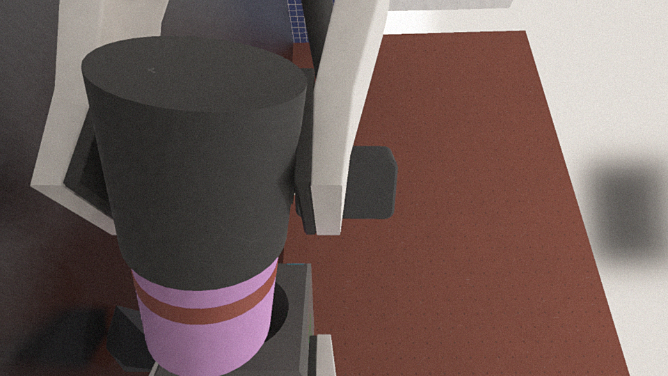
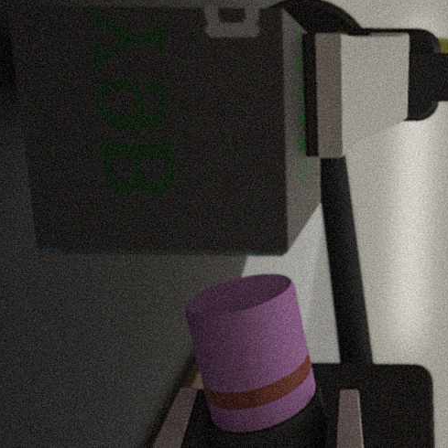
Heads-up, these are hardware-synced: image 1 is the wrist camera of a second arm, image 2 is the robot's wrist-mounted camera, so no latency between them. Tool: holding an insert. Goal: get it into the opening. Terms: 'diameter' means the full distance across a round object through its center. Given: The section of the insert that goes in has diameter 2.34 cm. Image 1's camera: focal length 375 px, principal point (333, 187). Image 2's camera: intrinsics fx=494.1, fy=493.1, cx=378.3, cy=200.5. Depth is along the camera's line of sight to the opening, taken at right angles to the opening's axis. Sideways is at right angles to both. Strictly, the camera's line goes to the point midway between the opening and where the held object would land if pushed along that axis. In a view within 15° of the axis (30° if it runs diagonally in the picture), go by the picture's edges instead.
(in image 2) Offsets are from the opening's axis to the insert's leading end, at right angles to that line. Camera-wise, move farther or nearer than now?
Nearer
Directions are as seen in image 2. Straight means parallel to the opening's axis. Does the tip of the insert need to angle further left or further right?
Further right
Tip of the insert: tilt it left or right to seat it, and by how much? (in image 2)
Right by 9.4°
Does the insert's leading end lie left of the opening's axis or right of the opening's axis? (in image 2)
right
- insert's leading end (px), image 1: (210, 323)
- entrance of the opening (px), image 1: (243, 309)
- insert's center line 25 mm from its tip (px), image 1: (208, 230)
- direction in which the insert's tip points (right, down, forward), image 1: [-0.17, 0.81, 0.56]
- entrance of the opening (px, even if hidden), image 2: (208, 226)
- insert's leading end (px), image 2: (240, 292)
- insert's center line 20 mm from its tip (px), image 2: (259, 375)
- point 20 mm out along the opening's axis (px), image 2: (214, 333)
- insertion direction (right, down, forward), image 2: [0.01, -0.98, -0.19]
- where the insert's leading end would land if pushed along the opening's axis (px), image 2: (236, 206)
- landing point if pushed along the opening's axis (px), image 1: (226, 375)
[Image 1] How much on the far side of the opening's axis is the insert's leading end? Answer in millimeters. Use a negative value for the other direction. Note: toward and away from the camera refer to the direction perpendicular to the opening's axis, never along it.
-16.4
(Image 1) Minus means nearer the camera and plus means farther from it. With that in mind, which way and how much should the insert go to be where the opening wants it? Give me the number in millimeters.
+16.4 mm
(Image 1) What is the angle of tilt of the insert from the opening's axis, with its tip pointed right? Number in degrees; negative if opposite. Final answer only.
-8.7
